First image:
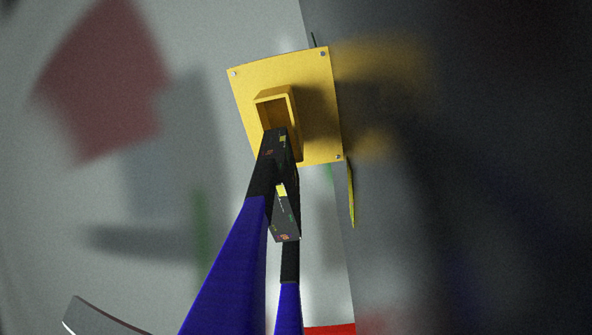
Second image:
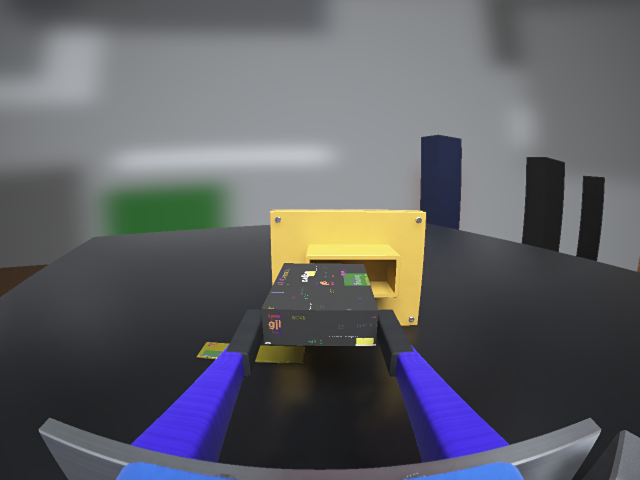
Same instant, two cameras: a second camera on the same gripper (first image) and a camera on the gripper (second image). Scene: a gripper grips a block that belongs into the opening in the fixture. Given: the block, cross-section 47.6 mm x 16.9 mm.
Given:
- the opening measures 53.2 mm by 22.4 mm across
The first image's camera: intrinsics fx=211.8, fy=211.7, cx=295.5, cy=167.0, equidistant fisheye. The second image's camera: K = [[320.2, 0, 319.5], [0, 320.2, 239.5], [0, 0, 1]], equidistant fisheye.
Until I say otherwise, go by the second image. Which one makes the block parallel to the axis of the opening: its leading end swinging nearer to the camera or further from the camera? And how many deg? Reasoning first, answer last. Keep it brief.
Leading end at (323, 277)
50 mm back along its center line: (320, 313)
If it were straight, that would be at (324, 309)
The difference has a component of 2.8 px further from the camera
At about 2.02 px/mm, that's 2.8 / 2.02 = 1.4 mm
Its rear end leans asin(1.4 / 50) = 2° that way, so its leading end points nearer to the camera
=> 2° further
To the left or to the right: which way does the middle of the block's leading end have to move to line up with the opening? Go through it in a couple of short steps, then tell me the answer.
Leading end at (323, 277), opening at (353, 277)
Gap along the axis ≈ 2.2 mm
Pushed straight in, it lands at (323, 275)
Its miss has a component of 28.9 px to the left
Scale that way ≈ 1.64 px/mm
Offset = 28.9 / 1.64 = 17.6 mm
=> Right
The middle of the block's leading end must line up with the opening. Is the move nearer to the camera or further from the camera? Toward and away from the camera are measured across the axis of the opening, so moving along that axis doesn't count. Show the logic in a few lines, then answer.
The second image: leading end at (323, 277), opening at (353, 277)
The first image: leading end at (282, 154), opening at (278, 133)
Let g be the gap along the axis, d the offset away from the second image's camera, and s the offset to the right in the second image
s ≈ -17.6 mm
In the second image it looks -5.9 mm out along the axis: 0.31 g + 0.94 d + 0.14 s = -5.9
In the first image it looks 16.0 mm out along the axis: 0.43 g - 0.55 d - 0.72 s = 16.0
Solving: g = 2.2 mm, d = -4.4 mm
=> Further
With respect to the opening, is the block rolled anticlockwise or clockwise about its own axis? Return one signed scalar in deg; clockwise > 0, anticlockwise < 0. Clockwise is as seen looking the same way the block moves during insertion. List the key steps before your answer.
Across its leading end, its midline runs from (284, 276) to (363, 277)
Matched to the opening, that would run from (284, 276) to (363, 277)
So it's rolled about 0°
=> 0
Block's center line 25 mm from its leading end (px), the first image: (281, 174)
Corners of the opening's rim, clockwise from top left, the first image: (255, 103), (285, 96), (300, 159), (273, 164)
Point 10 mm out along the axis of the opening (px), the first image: (277, 138)
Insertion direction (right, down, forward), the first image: [0.03, -0.56, 0.83]
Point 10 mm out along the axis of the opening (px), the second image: (354, 282)
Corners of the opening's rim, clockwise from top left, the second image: (309, 259), (396, 259), (394, 293), (309, 294)
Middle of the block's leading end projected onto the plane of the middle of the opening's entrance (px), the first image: (283, 153)
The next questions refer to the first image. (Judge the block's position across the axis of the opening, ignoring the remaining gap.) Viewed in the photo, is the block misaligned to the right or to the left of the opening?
Right
